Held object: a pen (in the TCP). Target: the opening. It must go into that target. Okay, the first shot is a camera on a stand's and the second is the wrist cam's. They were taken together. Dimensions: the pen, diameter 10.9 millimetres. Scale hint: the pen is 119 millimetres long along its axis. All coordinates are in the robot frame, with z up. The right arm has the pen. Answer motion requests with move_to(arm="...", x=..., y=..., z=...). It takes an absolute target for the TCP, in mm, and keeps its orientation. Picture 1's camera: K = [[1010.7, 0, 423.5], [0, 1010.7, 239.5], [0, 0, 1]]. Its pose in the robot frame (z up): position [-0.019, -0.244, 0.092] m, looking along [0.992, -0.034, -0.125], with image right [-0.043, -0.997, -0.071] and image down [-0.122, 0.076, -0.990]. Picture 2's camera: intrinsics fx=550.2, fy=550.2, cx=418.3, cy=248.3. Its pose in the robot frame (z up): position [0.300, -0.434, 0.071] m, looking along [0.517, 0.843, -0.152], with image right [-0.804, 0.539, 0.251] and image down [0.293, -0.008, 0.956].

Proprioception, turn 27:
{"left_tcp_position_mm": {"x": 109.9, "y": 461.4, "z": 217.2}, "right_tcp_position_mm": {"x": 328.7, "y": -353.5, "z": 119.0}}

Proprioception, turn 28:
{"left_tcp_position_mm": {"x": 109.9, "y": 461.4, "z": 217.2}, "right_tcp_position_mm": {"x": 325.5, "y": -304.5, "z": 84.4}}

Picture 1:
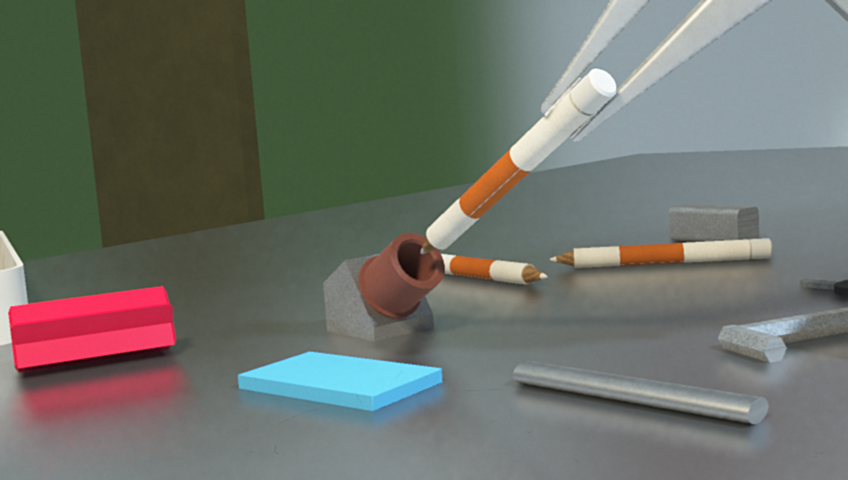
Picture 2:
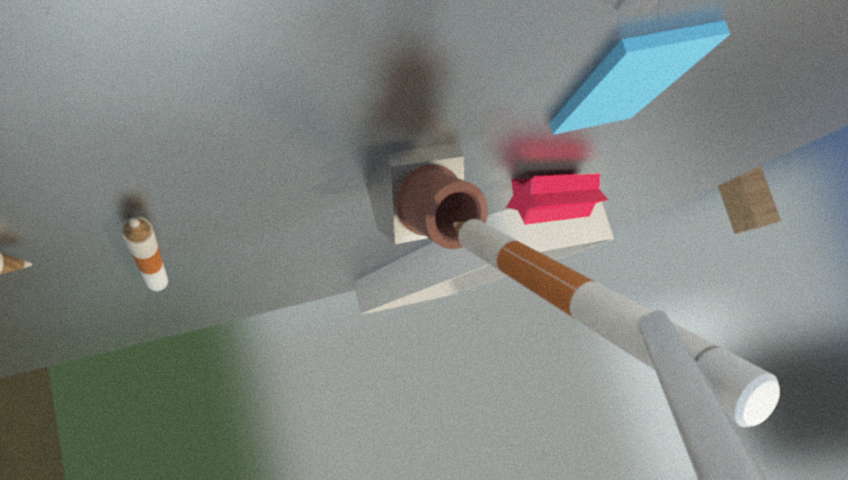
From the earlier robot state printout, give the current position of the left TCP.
{"x": 109.9, "y": 461.4, "z": 217.2}

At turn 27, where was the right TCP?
{"x": 328.7, "y": -353.5, "z": 119.0}
